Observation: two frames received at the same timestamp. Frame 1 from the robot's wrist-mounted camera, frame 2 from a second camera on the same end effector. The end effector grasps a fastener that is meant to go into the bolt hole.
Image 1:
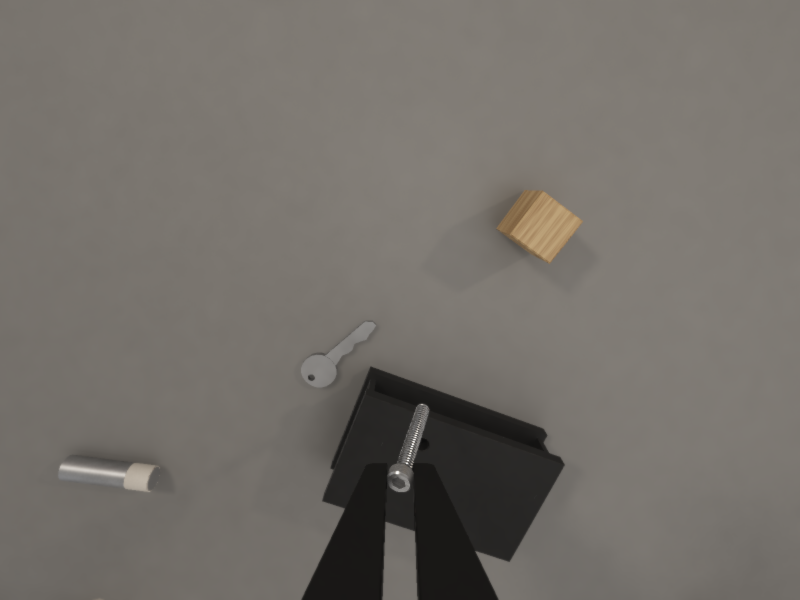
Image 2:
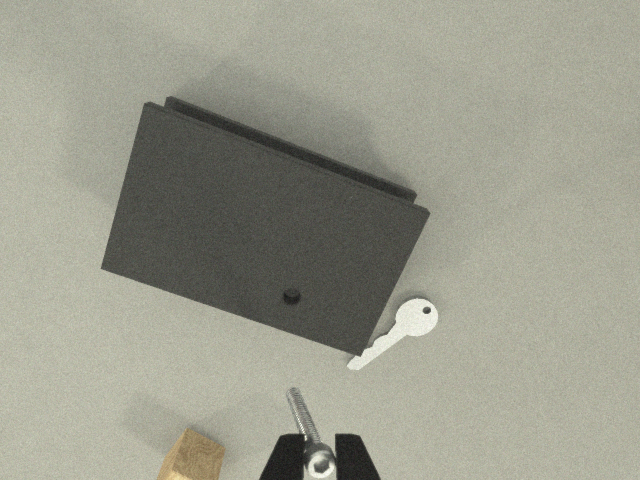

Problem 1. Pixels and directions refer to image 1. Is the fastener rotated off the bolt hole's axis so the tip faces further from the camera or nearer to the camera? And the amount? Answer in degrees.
nearer, 6 degrees
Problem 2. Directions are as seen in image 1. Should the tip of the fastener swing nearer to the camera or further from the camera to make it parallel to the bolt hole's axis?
further
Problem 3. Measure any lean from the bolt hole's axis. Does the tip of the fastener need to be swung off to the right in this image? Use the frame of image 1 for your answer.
No.
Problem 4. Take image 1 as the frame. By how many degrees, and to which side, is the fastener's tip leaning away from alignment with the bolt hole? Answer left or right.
15 degrees, right
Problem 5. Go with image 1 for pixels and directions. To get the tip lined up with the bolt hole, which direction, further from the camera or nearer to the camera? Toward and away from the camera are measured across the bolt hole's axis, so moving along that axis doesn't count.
further
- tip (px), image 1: (423, 409)
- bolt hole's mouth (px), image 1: (422, 444)
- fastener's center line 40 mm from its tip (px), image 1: (400, 477)
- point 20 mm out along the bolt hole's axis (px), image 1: (424, 470)
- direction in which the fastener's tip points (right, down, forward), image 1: [0.25, -0.37, 0.89]
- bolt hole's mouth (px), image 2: (291, 297)
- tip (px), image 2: (293, 393)
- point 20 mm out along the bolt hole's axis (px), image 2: (288, 322)
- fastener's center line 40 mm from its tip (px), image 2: (319, 460)
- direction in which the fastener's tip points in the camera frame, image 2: [-0.25, -0.21, 0.95]
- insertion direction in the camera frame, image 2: [0.00, -0.34, 0.94]
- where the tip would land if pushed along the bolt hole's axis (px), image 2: (295, 364)
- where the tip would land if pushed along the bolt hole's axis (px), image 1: (420, 388)
